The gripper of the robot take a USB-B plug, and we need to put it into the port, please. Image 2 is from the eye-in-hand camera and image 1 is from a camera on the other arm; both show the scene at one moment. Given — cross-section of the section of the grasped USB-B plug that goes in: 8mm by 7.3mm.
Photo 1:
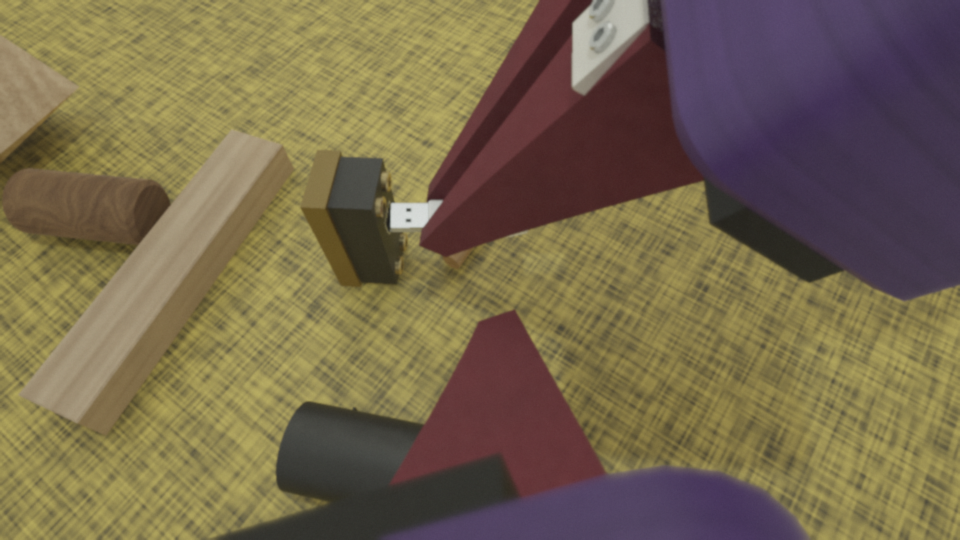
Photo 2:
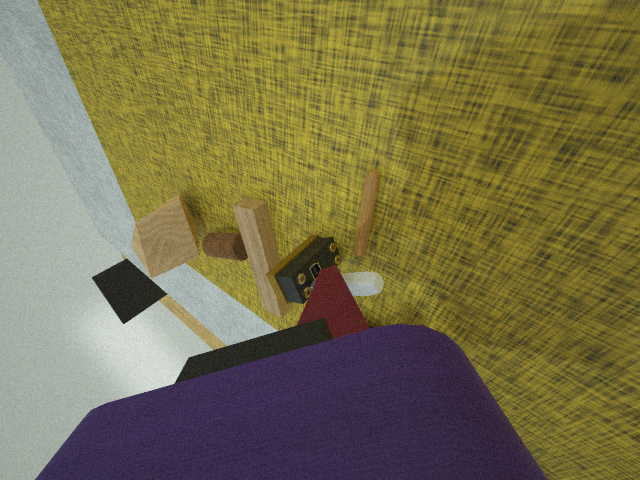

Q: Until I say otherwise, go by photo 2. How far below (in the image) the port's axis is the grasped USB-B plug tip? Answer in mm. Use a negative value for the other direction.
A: 10.0

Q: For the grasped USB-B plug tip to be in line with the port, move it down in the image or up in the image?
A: Up

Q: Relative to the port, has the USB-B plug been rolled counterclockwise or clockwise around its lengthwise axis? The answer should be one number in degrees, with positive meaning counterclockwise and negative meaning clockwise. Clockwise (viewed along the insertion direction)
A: 14

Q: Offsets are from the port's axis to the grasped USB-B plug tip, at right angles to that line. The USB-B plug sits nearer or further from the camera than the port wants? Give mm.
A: Nearer, 2.7 mm.

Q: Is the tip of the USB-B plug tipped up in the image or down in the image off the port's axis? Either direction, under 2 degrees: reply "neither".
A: Down

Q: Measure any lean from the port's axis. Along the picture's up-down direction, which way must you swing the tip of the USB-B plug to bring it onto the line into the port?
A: Upward
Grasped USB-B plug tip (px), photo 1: (391, 219)
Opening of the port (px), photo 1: (389, 219)
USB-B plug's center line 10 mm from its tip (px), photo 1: (422, 219)
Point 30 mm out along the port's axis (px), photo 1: (477, 223)
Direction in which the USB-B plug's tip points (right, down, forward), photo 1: [-1.00, 0.01, -0.04]
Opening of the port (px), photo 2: (316, 270)
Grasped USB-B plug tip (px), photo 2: (315, 286)
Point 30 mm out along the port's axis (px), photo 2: (355, 273)
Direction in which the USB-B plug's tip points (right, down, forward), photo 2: [-0.74, 0.17, 0.65]
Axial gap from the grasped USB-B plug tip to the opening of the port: 3.2 mm
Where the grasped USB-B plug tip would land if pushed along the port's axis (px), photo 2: (311, 286)
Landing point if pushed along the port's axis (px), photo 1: (381, 218)

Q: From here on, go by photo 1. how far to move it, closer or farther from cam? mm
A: farther, 10.3 mm
